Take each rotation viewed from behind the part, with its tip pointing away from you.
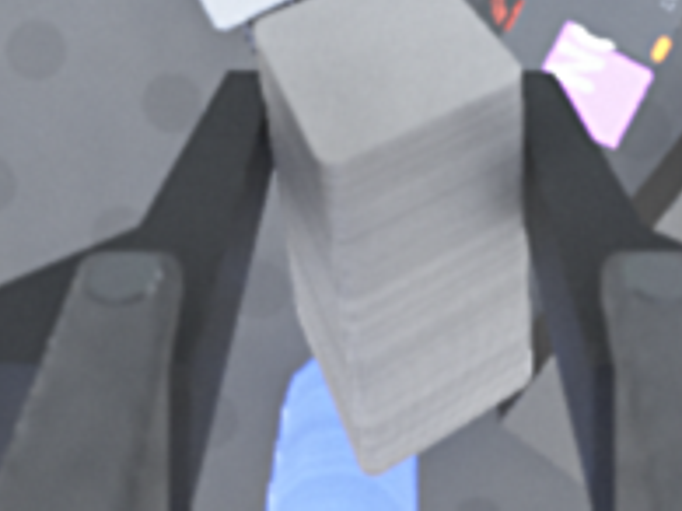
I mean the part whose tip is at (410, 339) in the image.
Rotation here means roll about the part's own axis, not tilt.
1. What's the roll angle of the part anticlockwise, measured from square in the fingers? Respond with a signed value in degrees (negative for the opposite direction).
+26.2
